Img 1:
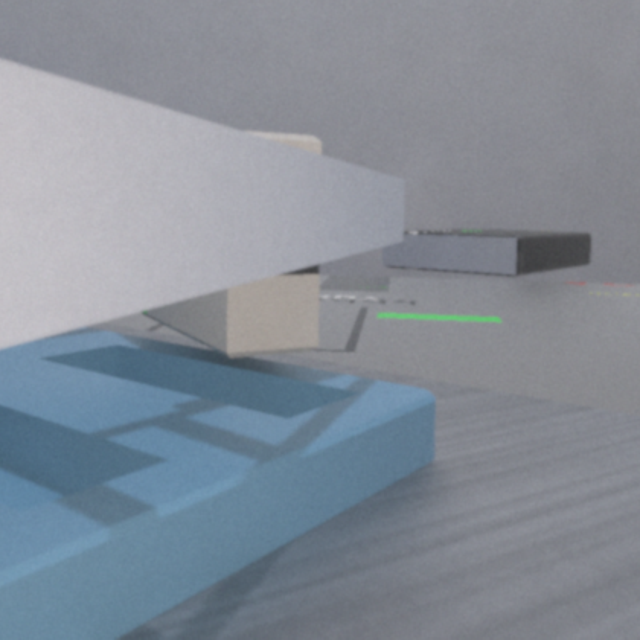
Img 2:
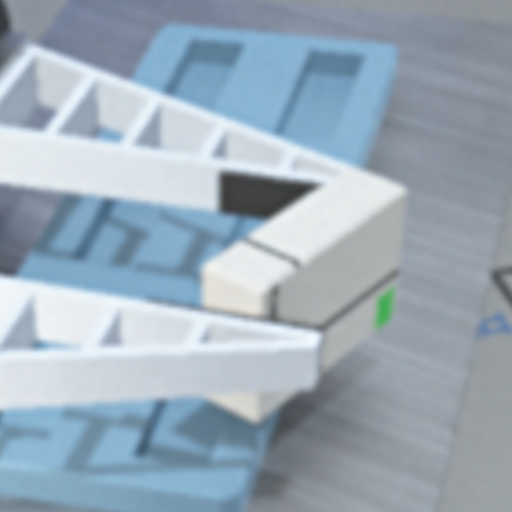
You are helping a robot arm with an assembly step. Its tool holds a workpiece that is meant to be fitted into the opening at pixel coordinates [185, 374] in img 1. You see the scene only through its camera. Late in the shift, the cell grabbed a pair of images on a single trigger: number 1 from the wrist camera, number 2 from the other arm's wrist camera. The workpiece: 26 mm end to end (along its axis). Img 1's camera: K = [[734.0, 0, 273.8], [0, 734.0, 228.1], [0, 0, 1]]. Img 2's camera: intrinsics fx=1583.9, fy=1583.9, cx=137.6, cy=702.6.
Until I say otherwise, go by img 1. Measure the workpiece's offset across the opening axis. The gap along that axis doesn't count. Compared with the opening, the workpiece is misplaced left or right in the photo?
Right

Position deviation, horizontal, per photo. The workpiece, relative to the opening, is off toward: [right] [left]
Right

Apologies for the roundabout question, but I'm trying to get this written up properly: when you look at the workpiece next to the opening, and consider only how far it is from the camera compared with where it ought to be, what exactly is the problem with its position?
It's too far from the camera

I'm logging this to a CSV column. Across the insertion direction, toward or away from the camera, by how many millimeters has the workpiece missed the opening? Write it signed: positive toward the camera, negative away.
-18.2
